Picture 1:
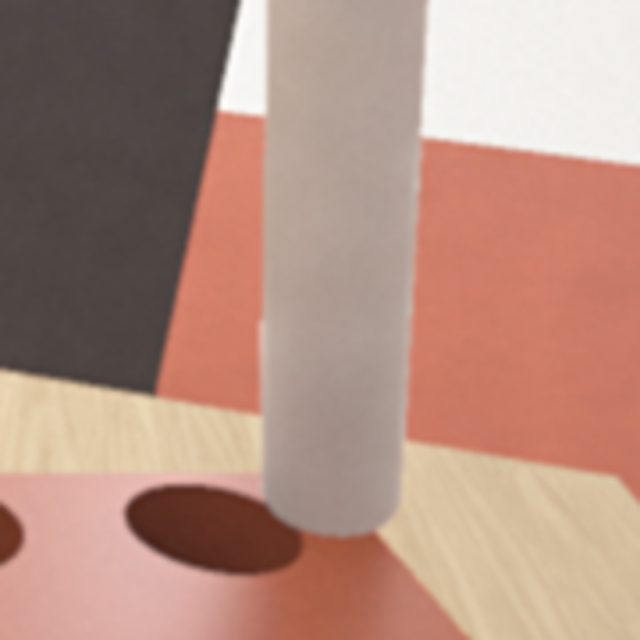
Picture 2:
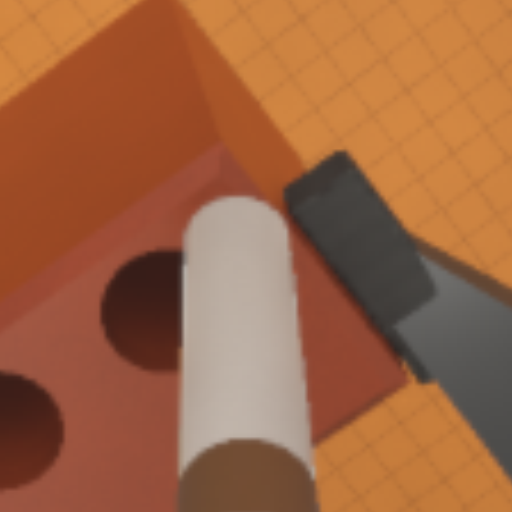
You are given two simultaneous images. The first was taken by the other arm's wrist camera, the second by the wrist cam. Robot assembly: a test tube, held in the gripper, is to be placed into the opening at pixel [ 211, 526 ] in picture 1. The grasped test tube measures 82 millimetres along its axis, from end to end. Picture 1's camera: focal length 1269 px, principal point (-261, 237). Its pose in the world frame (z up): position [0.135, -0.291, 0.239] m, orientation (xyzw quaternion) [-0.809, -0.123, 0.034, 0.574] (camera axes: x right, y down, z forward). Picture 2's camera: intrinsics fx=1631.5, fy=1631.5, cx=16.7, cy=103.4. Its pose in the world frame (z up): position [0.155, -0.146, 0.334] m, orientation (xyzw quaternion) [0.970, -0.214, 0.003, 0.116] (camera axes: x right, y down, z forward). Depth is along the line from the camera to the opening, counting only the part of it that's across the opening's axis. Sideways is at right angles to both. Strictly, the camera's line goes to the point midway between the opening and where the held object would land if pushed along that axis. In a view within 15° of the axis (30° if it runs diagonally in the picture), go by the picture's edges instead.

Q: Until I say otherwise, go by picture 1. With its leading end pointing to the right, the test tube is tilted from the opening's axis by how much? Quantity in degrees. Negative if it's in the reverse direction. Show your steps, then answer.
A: Leading end at (328, 502)
30 mm back along its center line: (341, 121)
If it were straight, that would be at (397, 114)
The difference has a component of 54.6 px to the left
At about 16.46 px/mm, that's 54.6 / 16.46 = 3.3 mm
Its rear end leans asin(3.3 / 30) = 6° that way, so its leading end points to the right
=> 6
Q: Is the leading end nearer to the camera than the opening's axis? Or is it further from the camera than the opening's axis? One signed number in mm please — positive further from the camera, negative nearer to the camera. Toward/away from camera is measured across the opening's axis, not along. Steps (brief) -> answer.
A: Picture 1: leading end at (328, 502), opening at (211, 526)
Picture 2: leading end at (237, 239), opening at (167, 311)
Let g be the gap along the axis, d the offset away from picture 1's camera, and s the offset to the right in picture 1
s ≈ 7.6 mm
In picture 1 it looks 3.5 mm out along the axis: 0.87 g + 0.5 d - 0.02 s = 3.5
In picture 2 it looks -5.4 mm out along the axis: 0.39 g - 0.92 d - 0.03 s = -5.4
Solving: g = 0.8 mm, d = 6.0 mm
=> 6.0
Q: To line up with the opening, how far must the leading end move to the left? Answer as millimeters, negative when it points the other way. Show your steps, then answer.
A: Leading end at (328, 502), opening at (211, 526)
Gap along the axis ≈ 0.7 mm
Pushed straight in, it lands at (327, 511)
Its miss has a component of 112.1 px to the right
Scale that way ≈ 14.66 px/mm
Offset = 112.1 / 14.66 = 7.6 mm
=> 7.6
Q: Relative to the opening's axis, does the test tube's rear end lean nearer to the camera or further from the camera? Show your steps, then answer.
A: If it were straight, the test tube would be seen about 62° from end-on
It's seen about 57° from end-on
Its rear end leans 62 - 57 = 5° nearer to the camera, so its leading end points further from the camera
=> Nearer
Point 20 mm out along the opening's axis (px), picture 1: (247, 274)
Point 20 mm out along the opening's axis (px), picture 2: (184, 406)
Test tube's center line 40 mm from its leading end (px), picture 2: (246, 494)
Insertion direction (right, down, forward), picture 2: [0.02, -0.27, 0.96]
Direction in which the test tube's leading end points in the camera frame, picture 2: [0.11, -0.37, 0.92]
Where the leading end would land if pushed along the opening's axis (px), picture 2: (236, 236)
